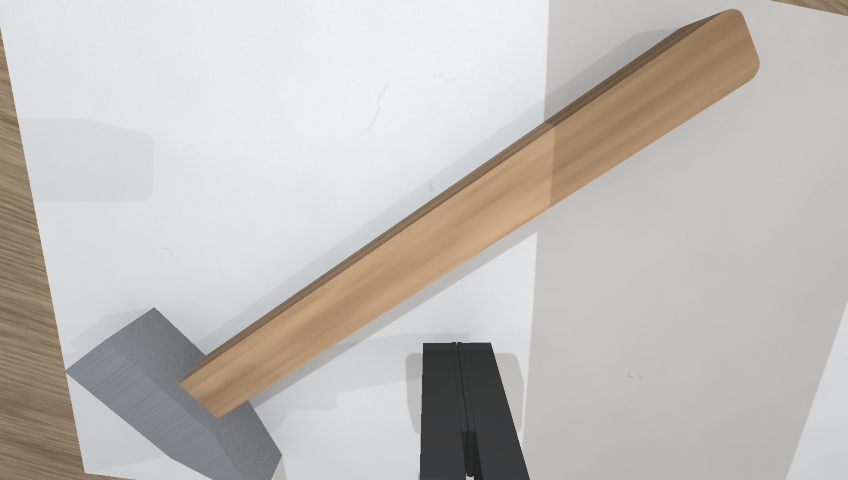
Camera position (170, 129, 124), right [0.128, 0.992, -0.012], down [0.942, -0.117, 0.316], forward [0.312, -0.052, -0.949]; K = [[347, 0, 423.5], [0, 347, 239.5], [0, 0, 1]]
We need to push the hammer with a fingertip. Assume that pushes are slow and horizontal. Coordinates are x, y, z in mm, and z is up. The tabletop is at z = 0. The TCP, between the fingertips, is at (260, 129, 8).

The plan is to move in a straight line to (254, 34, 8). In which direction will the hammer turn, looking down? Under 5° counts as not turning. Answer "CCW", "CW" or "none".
CCW

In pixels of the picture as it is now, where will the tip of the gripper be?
(222, 372)

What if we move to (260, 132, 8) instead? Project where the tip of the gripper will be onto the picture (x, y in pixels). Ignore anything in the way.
(463, 360)

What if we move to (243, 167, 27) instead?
(571, 344)
